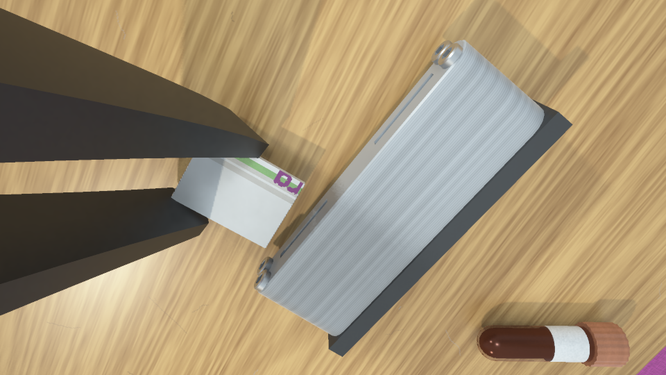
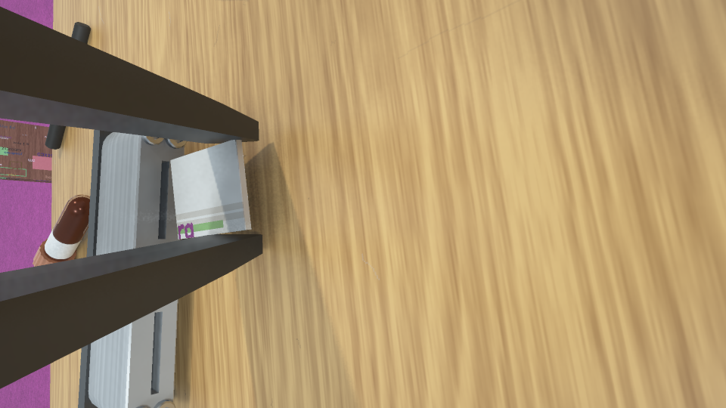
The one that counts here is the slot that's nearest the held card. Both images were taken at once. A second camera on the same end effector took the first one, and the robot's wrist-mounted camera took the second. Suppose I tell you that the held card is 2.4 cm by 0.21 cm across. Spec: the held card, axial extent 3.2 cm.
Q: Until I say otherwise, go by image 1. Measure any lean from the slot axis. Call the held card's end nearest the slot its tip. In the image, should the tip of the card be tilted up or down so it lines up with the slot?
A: down

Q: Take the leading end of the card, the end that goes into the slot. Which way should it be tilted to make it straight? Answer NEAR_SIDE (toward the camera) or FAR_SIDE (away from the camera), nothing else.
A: FAR_SIDE

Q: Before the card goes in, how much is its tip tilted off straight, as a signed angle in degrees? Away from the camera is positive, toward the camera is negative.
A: -6°

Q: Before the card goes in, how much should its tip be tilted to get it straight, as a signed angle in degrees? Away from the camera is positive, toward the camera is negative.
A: +6°

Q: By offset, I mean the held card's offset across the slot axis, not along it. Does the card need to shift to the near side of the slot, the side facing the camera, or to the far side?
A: near

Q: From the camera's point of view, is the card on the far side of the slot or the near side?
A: The far side
